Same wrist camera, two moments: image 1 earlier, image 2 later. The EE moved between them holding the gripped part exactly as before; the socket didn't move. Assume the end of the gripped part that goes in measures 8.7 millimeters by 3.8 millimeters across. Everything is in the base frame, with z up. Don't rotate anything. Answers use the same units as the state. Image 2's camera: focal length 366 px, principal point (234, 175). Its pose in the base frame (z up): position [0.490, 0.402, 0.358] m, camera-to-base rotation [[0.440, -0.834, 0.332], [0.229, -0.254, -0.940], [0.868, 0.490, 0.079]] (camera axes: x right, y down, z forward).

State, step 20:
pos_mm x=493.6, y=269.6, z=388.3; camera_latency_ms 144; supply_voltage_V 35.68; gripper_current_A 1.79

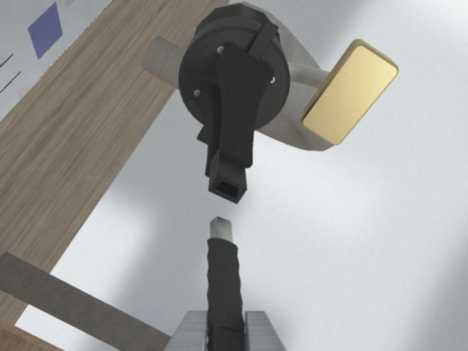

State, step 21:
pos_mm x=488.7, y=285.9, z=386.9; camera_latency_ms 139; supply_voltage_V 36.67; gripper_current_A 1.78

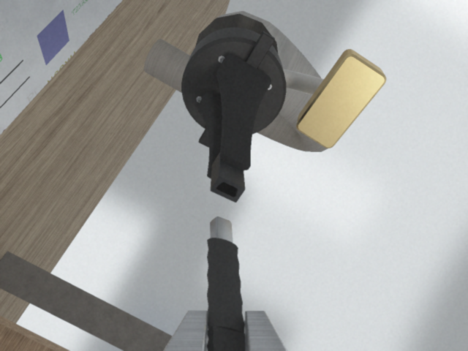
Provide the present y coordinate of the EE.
285.9
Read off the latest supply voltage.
36.67 V
